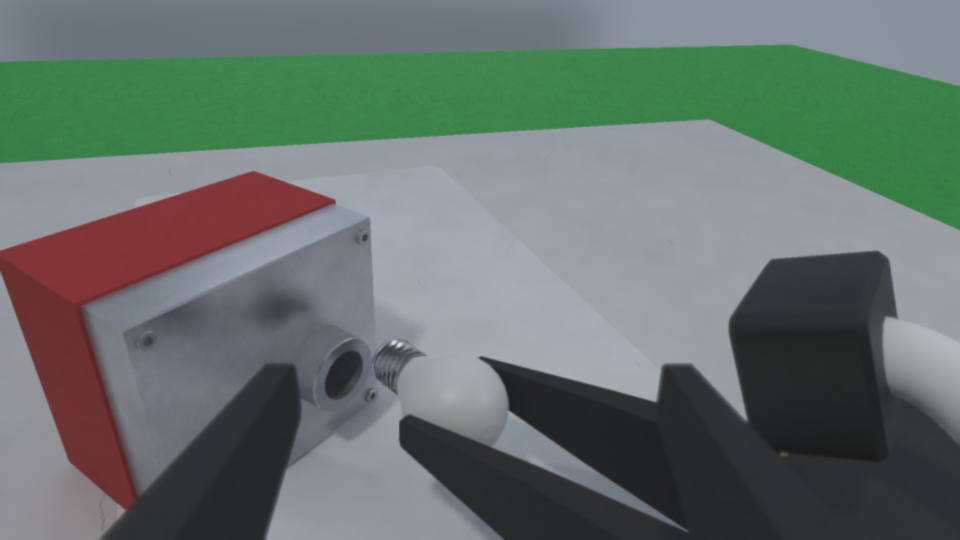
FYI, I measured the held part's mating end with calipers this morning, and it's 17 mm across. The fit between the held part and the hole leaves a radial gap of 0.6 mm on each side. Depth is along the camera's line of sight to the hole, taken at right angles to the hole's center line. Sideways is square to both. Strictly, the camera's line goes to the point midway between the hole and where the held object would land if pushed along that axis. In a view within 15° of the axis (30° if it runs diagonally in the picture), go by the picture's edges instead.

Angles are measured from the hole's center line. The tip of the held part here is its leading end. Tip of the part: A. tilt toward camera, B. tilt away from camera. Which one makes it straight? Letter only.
A

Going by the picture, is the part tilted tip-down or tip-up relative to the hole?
tip-up

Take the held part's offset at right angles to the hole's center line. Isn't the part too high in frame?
Yes

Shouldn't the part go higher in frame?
No

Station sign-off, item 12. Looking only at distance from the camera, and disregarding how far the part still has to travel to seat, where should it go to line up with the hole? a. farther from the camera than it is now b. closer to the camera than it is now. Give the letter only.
b
